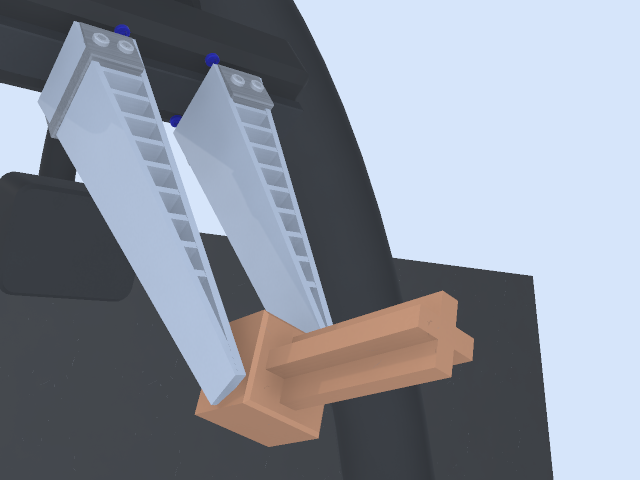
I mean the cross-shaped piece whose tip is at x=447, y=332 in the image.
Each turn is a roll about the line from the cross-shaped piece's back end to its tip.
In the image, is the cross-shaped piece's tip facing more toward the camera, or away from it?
toward

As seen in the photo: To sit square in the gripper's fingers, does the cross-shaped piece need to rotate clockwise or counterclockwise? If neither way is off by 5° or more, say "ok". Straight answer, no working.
counterclockwise
